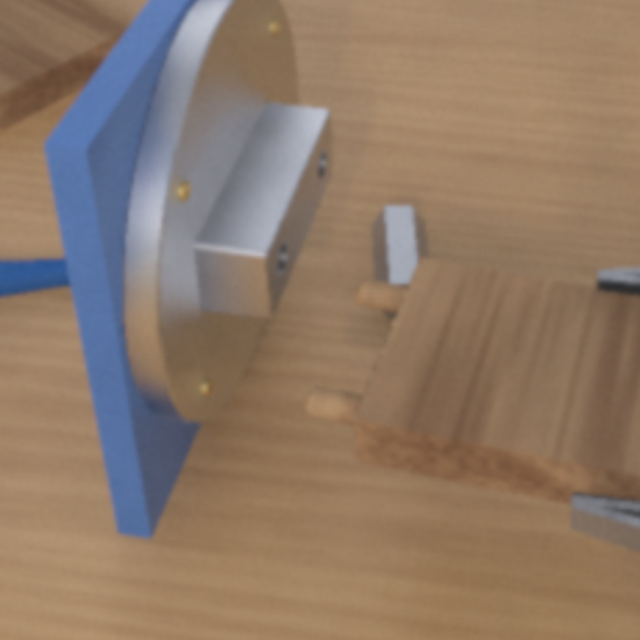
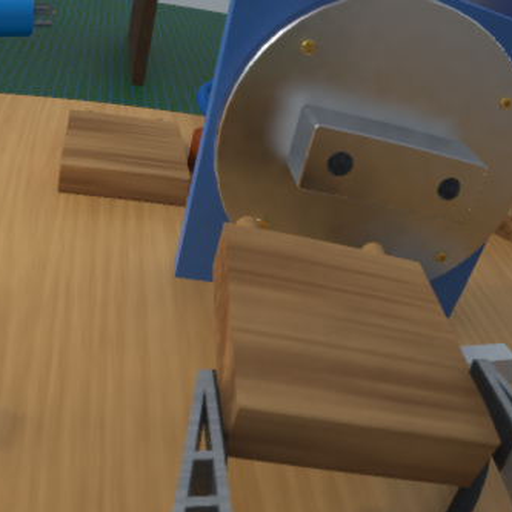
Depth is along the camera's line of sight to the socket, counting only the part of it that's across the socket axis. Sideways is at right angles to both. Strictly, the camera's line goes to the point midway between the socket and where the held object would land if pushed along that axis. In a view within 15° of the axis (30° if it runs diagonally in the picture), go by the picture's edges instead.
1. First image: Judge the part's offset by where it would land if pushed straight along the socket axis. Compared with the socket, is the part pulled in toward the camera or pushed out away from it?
Pulled in

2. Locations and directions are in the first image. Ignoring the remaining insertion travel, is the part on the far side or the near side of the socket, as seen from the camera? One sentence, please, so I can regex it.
It is on the near side.

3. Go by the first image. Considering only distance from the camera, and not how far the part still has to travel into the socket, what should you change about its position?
Move it farther from the camera

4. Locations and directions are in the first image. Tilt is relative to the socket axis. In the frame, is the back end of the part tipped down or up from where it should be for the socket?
down

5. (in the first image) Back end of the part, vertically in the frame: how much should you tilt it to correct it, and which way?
2°, up

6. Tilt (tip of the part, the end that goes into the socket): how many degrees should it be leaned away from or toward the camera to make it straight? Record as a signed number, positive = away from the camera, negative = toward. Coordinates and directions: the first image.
-3°

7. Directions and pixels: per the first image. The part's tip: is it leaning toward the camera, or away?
away

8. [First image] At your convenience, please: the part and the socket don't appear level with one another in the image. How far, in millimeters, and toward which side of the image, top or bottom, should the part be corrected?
Toward the top, 28 mm
